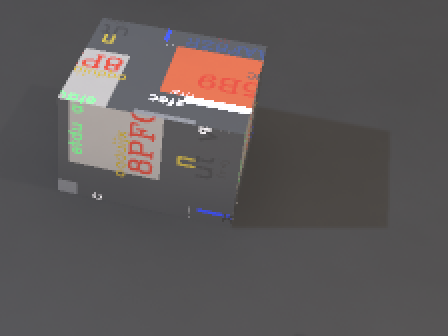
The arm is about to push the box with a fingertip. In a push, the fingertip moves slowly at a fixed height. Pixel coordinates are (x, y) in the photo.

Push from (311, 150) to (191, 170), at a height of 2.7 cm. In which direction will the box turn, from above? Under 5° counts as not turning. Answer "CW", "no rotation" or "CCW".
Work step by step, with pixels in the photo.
In the photo, it goes mostly left.
The center of mass is at (163, 117). Projected to the push's height, it's at (163, 122).
The push's line passes below the center of mass.
Pushing left, below the center of mass, turns it clockwise.
Answer: CW
